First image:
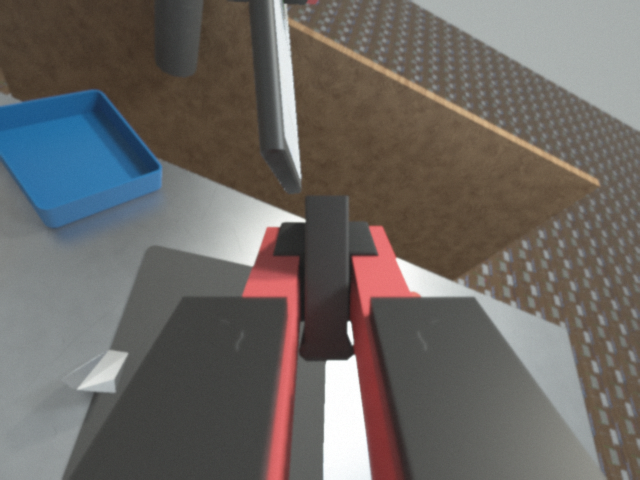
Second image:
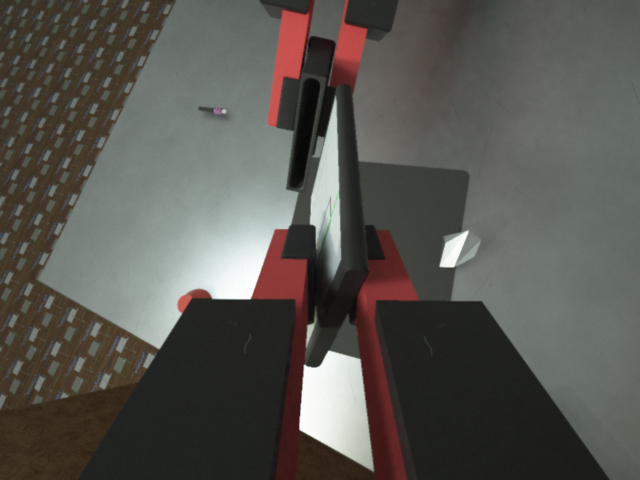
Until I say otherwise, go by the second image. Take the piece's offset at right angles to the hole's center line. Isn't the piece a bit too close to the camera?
Yes
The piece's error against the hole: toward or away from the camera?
Toward
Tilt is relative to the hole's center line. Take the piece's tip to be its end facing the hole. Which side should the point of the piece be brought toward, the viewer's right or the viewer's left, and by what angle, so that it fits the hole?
The viewer's right, 5°
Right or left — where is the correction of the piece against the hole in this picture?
Left
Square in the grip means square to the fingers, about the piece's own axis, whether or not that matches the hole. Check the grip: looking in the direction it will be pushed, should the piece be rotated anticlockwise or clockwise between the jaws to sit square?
It should be rotated anticlockwise between the jaws.
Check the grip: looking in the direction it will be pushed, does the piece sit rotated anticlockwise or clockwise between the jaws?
It sits rotated clockwise between the jaws.
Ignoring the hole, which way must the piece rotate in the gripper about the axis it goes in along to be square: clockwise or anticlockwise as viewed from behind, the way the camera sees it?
anticlockwise
